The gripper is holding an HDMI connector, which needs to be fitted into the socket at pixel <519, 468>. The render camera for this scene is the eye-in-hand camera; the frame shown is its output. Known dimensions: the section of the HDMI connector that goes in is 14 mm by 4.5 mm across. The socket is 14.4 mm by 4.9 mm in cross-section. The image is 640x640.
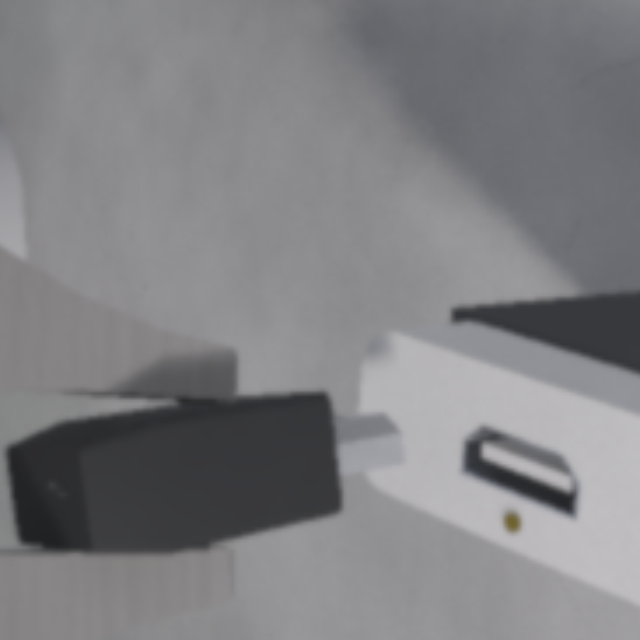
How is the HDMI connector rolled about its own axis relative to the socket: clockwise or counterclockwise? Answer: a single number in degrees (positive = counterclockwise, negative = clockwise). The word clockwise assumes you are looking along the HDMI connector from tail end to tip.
16
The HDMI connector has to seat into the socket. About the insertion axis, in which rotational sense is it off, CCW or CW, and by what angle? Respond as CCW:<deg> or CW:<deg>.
CCW:16
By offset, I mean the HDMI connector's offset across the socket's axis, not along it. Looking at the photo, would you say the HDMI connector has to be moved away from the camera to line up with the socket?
No
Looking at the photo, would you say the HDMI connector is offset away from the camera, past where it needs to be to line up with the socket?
Yes
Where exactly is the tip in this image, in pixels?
(356, 438)
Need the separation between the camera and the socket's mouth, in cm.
12.1 cm
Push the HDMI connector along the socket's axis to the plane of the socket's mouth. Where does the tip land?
(423, 425)
